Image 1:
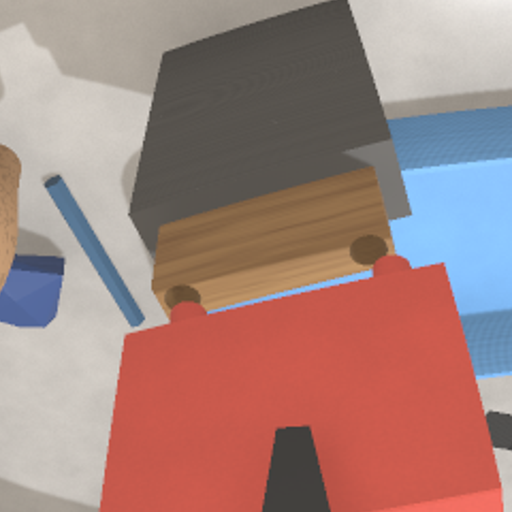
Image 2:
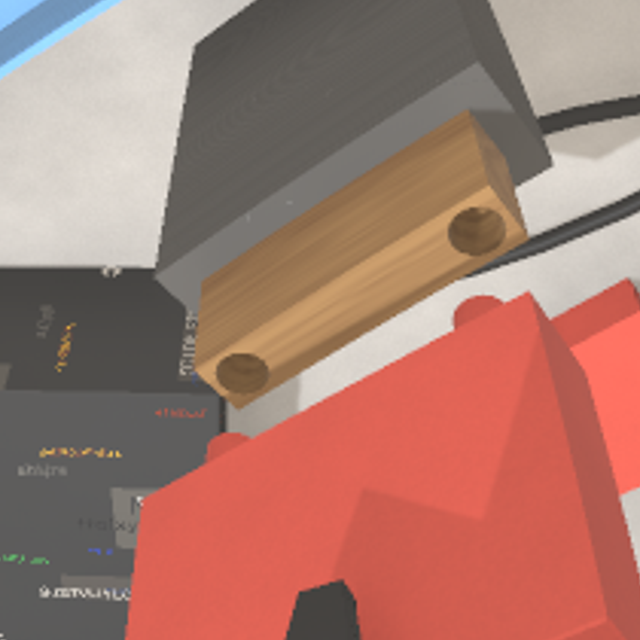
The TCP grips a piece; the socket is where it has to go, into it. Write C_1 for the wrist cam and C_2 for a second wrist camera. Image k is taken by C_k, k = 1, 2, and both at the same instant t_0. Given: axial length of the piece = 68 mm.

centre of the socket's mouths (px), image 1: (273, 274)
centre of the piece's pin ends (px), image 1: (288, 290)
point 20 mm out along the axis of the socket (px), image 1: (275, 331)
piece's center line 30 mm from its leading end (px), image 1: (293, 389)
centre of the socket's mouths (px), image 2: (354, 304)
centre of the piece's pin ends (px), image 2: (351, 384)
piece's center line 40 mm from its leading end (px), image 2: (361, 581)
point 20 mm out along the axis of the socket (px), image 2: (359, 384)
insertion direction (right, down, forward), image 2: [0.01, -0.78, 0.63]
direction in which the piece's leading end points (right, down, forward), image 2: [0.01, -0.78, 0.63]
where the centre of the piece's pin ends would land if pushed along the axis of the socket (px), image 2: (348, 335)
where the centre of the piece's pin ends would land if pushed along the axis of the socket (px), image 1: (286, 256)
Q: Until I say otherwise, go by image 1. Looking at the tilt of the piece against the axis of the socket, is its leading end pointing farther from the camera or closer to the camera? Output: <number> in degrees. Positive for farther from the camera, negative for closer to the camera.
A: 0
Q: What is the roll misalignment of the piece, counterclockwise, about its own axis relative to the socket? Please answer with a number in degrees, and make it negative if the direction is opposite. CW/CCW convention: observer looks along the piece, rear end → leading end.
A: -2
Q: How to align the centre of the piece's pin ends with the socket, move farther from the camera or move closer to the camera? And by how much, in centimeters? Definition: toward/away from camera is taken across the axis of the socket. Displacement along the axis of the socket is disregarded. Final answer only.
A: farther, 0.55 cm
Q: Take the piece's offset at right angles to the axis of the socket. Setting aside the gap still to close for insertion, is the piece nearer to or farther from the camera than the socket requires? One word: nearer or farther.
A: nearer
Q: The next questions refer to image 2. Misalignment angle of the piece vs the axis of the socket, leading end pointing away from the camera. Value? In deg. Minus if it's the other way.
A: 0
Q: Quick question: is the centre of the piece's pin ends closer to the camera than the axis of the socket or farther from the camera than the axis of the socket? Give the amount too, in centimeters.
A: farther, 0.62 cm
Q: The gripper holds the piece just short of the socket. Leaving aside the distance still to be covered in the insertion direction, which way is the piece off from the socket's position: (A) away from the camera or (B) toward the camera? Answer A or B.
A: A
